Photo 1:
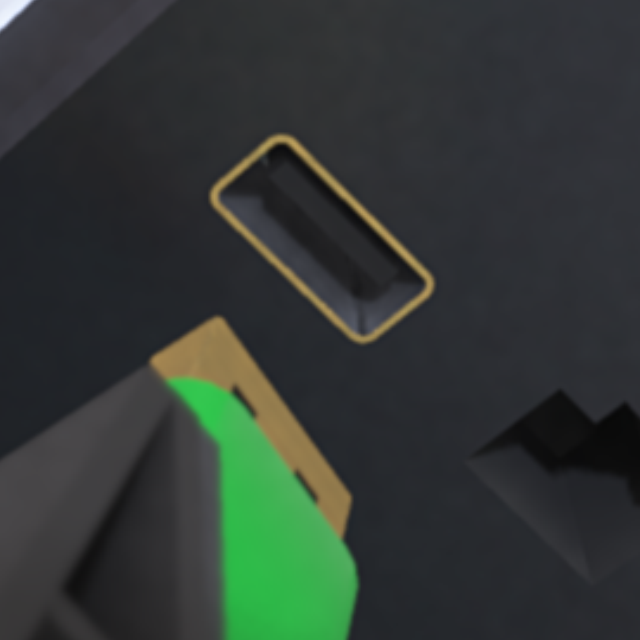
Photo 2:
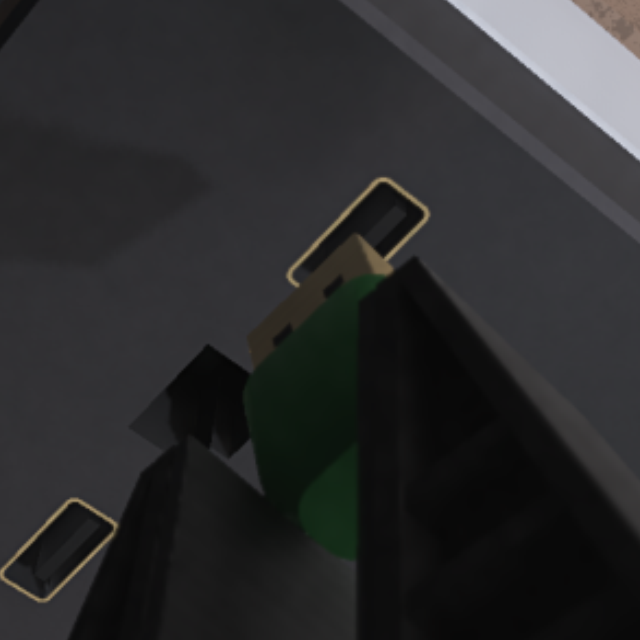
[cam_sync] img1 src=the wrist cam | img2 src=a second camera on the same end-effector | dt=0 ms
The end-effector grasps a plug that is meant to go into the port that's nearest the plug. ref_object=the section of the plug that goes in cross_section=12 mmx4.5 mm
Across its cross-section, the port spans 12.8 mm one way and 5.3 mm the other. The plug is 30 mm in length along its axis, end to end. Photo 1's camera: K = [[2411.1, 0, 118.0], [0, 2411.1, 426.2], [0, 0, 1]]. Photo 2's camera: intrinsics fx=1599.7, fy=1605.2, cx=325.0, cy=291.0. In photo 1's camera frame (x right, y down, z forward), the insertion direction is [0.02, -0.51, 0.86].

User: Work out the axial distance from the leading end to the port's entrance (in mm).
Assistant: 16.5
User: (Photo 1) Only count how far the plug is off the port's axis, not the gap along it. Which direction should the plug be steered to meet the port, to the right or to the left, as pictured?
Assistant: It should be steered to the right.
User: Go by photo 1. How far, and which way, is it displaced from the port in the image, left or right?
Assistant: 4.7 mm left
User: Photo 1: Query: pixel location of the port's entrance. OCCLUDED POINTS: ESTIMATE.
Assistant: (323, 241)
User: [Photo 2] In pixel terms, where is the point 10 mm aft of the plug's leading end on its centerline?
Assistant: (336, 352)
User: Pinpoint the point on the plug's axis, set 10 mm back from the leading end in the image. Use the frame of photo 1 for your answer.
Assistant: (225, 503)
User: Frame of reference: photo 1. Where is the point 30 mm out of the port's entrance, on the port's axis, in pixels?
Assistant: (357, 533)
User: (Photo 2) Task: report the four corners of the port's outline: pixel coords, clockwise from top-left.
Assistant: (382, 178), (428, 213), (333, 308), (288, 275)
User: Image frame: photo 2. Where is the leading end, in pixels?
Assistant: (319, 302)
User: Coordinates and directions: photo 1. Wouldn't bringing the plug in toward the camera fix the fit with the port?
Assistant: Yes
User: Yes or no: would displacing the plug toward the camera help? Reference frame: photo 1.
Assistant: Yes
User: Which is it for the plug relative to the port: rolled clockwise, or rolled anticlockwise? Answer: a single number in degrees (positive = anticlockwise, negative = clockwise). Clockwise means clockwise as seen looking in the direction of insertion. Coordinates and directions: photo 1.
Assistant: -7
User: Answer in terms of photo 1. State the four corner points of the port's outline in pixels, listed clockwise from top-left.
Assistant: (212, 195), (282, 136), (431, 285), (362, 340)
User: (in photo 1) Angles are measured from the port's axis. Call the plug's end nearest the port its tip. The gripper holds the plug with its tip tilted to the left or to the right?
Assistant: The tip is tilted to the right.
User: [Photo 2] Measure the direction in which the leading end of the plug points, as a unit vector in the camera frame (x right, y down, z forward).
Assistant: [-0.13, -0.35, 0.93]
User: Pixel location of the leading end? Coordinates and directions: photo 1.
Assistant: (252, 428)
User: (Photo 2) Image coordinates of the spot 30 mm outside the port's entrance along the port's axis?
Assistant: (356, 450)
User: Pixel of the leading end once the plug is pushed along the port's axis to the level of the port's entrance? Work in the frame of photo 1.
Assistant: (244, 279)
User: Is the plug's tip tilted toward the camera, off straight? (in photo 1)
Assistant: No.
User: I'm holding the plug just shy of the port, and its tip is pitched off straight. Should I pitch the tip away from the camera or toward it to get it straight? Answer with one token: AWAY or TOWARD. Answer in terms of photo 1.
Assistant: TOWARD
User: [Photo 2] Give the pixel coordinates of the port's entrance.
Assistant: (357, 245)
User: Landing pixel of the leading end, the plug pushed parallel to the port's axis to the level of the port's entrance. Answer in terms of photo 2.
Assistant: (323, 203)
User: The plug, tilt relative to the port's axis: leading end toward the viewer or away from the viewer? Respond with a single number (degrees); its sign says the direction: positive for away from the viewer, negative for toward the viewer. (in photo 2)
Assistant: 10
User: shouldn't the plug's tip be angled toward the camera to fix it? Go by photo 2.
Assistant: yes
